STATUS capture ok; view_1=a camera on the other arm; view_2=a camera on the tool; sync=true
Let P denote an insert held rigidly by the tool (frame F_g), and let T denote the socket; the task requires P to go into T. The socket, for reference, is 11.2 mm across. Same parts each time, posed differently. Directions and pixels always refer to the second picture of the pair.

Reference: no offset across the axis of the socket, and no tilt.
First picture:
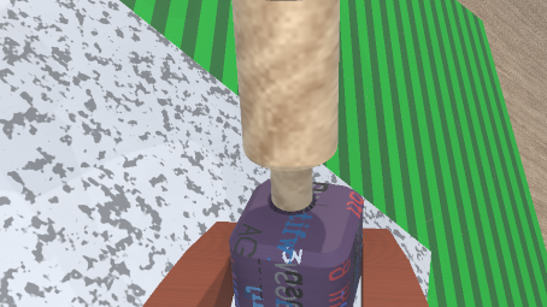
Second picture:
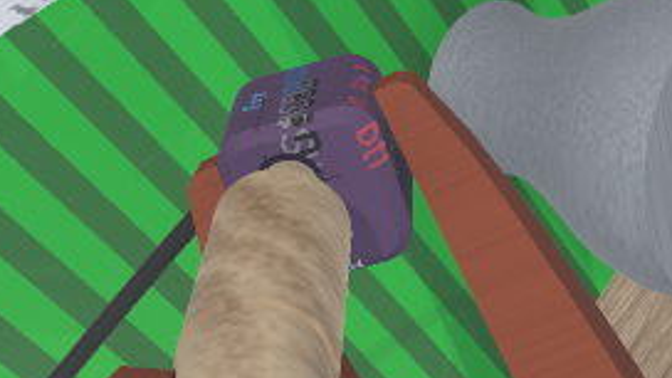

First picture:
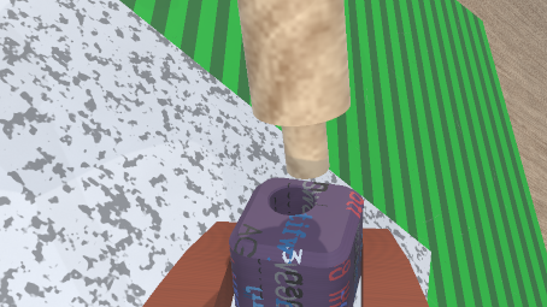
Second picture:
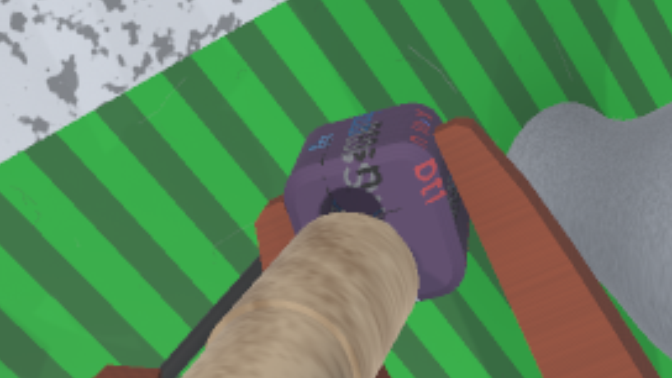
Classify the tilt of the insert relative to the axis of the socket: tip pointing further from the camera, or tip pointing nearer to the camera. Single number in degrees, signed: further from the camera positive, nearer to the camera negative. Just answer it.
2

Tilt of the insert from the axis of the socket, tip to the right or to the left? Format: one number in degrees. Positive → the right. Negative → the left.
8

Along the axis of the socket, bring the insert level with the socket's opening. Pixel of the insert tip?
[379, 221]

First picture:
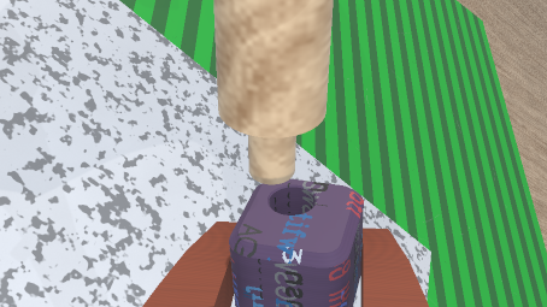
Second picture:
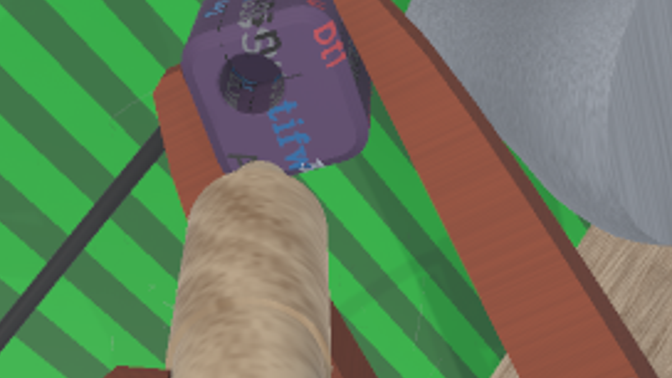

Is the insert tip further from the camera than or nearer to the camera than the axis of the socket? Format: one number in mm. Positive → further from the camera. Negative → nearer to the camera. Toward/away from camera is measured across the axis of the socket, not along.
10.5

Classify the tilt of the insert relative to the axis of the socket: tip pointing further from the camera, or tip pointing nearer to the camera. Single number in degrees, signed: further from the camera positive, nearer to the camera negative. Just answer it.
1

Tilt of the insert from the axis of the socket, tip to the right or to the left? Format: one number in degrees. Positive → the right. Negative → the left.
-3

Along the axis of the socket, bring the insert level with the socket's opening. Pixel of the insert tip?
[268, 145]
